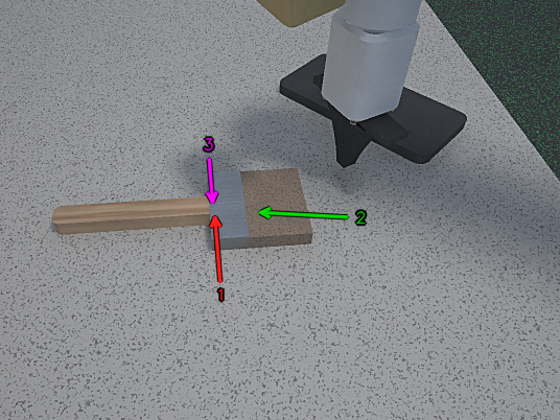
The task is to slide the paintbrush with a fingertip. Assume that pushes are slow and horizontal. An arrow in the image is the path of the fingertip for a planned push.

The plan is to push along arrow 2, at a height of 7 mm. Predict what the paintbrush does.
It slides along with almost no turn.
